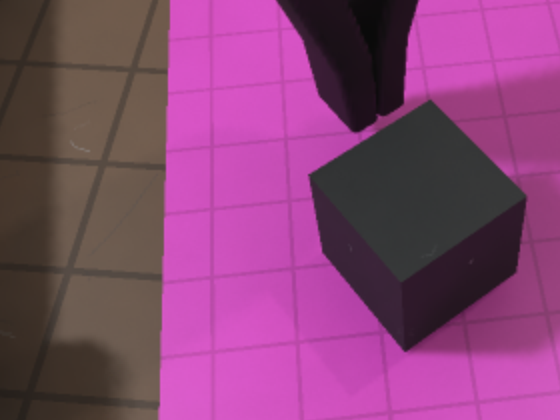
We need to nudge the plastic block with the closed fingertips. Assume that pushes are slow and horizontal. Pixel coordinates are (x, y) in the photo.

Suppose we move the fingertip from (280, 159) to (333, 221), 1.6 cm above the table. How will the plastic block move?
It slides, and turns counterclockwise by about 15° (seen from above).
